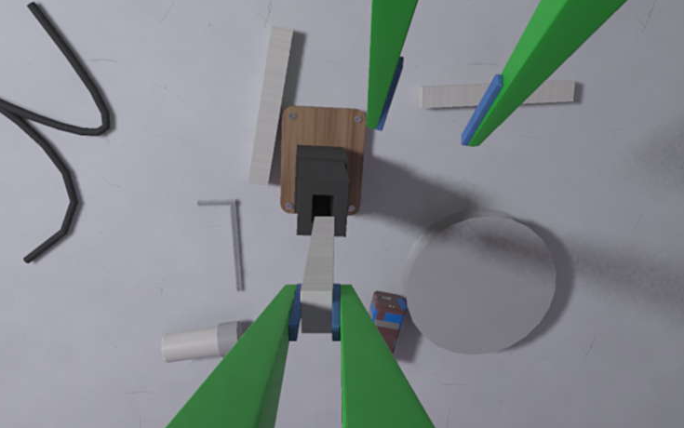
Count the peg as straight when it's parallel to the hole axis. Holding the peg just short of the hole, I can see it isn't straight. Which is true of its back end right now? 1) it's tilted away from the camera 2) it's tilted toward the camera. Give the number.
2
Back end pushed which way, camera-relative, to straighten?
Away from the camera.
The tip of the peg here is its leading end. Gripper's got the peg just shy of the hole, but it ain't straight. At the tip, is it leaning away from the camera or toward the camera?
Away
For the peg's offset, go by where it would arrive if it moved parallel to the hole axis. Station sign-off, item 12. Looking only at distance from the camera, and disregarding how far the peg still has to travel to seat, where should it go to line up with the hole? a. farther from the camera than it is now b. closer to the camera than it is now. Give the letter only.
b
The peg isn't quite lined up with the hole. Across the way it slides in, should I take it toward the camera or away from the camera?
toward
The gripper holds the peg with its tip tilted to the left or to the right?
The tip is tilted to the right.
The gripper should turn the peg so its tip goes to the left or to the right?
So the tip goes to the left.
